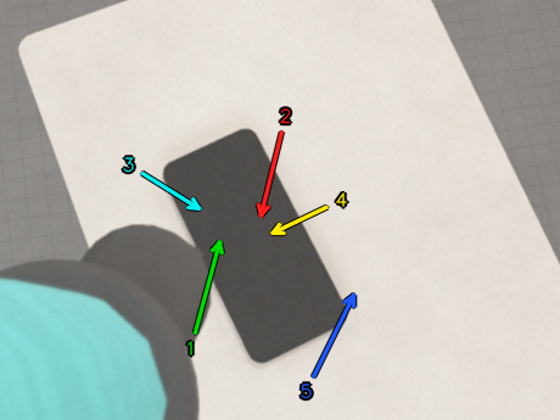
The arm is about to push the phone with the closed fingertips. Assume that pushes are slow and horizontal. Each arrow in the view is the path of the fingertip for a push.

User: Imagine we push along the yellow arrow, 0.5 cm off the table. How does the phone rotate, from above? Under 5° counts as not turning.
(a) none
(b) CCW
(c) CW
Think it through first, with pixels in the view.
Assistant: The push goes from (326, 207) to (272, 232).
In the view, it goes mostly left.
The center of mass is at (253, 242).
The push's line passes through the center of mass.
Pushing left, through the center of mass, slides it with almost no turn.
Answer: a
